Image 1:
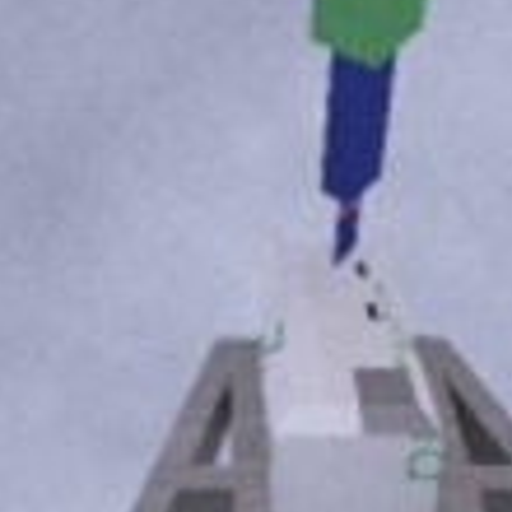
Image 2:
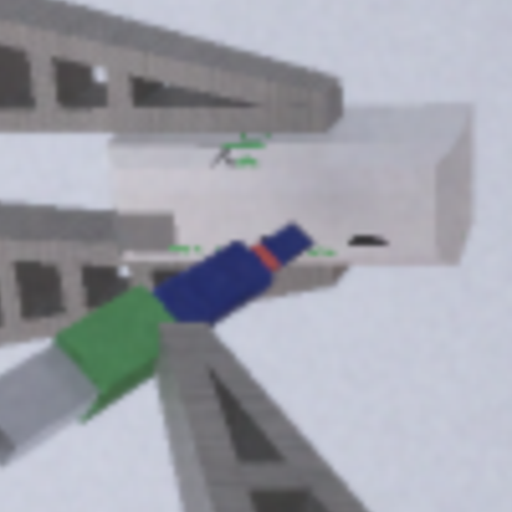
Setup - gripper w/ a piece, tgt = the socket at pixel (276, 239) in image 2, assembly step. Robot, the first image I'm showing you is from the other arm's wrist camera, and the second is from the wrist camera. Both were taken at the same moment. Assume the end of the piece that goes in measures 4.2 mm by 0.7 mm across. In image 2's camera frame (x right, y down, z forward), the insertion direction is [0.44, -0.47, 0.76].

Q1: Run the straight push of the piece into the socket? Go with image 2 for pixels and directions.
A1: Not yet. Swing the piece's back end 18° to the right and 11° toward the viewer, pivoting on its leading end. Twist it 39° anticlockwise, as seen from its back end. Shift the piece 2.5 mm to the left and 4.8 mm away from the viewer. Then push it straight in.
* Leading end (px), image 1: (343, 257)
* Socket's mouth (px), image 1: (372, 311)
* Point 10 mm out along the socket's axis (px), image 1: (377, 226)
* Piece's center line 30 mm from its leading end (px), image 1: (366, 26)
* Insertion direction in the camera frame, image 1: [0.02, 0.87, 0.49]
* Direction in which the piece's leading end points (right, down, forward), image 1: [0.04, 0.64, 0.77]
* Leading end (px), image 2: (303, 232)
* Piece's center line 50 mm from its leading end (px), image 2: (22, 408)
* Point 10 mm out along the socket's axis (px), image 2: (256, 273)
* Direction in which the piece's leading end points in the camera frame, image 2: [0.73, -0.41, 0.55]
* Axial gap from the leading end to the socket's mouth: 4.4 mm
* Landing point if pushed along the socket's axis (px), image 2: (311, 218)
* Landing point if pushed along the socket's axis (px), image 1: (341, 293)
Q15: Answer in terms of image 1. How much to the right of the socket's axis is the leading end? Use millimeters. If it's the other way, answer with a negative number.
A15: -3.5
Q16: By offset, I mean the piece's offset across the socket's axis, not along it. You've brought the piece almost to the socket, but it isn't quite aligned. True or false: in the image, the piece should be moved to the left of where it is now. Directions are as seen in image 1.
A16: False
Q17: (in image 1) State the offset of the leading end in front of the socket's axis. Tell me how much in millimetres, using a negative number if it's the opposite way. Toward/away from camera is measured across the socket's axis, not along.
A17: -4.2
